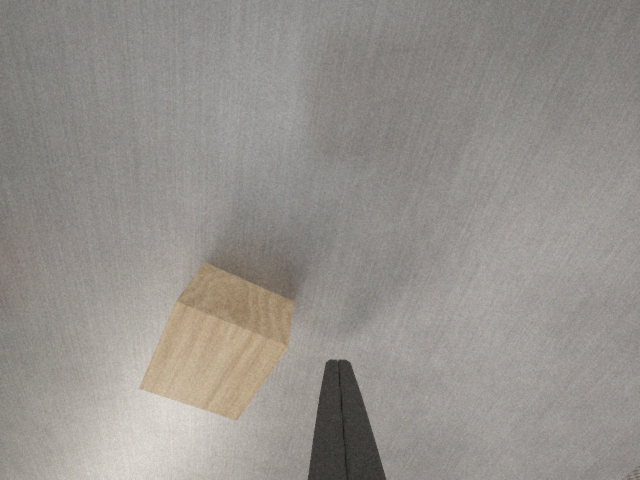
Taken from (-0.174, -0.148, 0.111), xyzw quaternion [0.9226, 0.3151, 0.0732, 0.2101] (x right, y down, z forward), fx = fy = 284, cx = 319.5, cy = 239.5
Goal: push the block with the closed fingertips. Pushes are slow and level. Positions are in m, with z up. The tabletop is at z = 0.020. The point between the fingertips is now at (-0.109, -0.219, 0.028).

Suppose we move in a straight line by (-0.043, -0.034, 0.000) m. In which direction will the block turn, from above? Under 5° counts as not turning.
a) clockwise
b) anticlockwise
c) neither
a

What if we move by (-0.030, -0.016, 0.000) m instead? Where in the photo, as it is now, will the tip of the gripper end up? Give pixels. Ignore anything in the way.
(253, 352)
